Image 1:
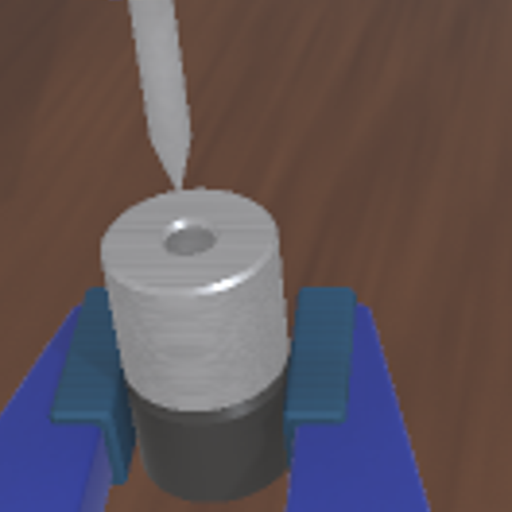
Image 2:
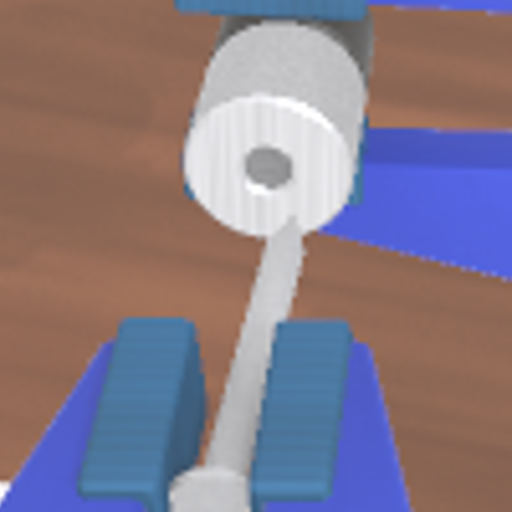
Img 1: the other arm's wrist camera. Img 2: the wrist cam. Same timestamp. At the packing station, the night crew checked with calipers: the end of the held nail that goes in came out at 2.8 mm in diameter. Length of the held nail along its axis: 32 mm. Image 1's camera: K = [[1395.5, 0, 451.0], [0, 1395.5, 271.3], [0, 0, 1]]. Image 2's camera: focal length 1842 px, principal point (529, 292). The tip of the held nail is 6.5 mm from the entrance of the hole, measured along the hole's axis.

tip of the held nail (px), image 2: (293, 216)
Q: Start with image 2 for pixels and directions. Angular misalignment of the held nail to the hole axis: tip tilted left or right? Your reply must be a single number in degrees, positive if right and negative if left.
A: +2.3
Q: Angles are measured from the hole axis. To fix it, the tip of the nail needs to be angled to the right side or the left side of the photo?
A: It needs to be angled to the left side.
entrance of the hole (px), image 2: (268, 171)
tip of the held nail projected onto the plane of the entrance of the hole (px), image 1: (188, 258)
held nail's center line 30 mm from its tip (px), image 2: (220, 490)
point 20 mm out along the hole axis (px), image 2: (233, 329)
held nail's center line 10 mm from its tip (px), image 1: (160, 63)
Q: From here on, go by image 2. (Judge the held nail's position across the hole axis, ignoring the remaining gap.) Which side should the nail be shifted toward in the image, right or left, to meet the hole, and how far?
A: Left, 2.6 mm
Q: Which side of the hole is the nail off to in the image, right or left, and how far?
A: Right, 2.6 mm
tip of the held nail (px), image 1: (178, 187)
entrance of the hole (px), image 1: (189, 236)
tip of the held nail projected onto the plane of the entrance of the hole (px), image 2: (302, 169)
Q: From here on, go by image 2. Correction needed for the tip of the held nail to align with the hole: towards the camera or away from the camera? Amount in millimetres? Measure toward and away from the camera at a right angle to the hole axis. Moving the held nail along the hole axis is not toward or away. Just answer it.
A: away, 0.9 mm
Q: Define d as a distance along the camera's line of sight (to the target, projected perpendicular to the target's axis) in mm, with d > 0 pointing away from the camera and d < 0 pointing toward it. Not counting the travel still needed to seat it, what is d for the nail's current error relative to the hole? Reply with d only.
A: -0.9
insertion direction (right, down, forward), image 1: [0.00, 0.78, 0.63]
